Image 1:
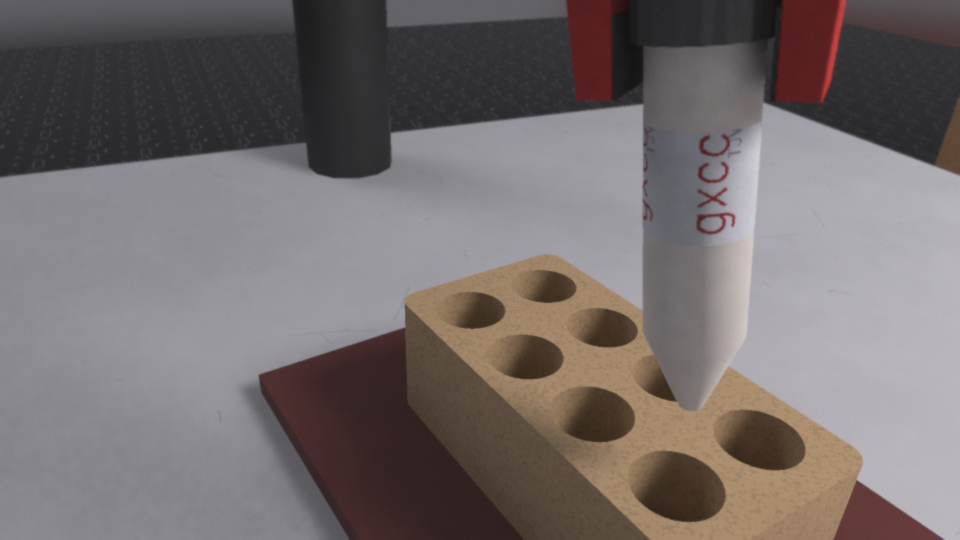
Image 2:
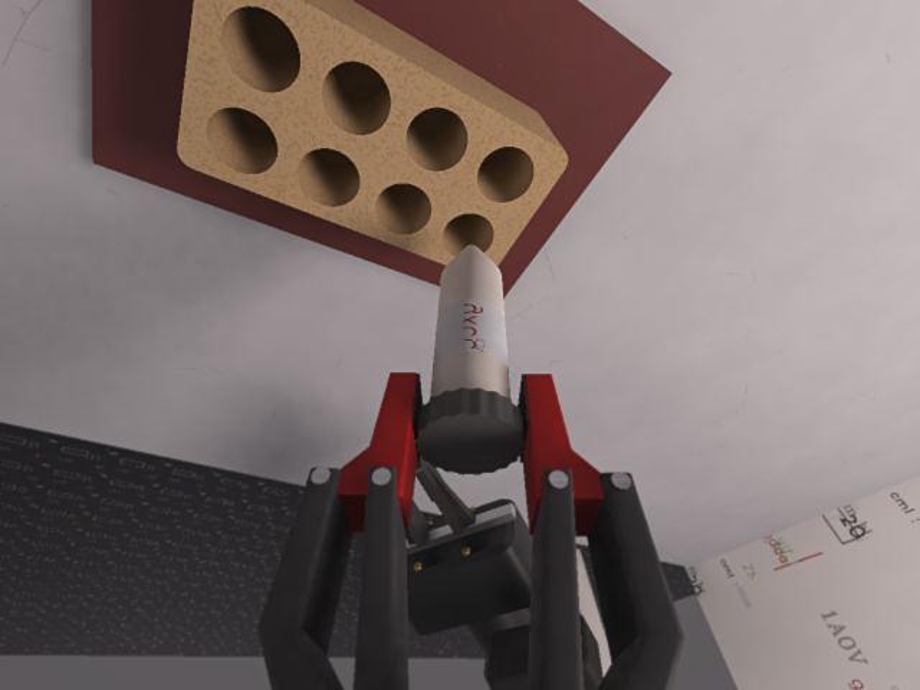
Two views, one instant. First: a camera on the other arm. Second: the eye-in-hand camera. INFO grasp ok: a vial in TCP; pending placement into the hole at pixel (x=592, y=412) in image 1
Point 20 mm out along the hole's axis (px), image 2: (405, 232)
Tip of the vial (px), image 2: (471, 251)
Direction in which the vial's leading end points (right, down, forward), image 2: [0.02, -0.70, 0.72]
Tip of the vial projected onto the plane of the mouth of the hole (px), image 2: (465, 224)
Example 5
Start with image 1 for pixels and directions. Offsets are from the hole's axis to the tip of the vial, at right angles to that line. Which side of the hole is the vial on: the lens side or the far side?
the lens side
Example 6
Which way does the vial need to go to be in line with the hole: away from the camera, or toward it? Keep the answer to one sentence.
It needs to go away from the camera.
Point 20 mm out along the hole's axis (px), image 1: (599, 361)
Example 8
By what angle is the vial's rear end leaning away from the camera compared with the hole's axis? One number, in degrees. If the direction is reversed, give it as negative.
3
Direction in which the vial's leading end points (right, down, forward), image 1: [0.09, 0.91, 0.41]
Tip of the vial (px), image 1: (690, 404)
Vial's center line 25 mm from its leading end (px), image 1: (693, 323)
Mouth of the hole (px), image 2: (403, 210)
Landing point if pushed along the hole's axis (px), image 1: (677, 466)
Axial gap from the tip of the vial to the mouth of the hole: 22.9 mm
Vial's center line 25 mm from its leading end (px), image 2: (471, 283)
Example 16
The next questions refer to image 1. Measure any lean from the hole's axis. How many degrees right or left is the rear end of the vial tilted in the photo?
8° left.
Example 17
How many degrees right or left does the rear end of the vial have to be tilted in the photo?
8° right.
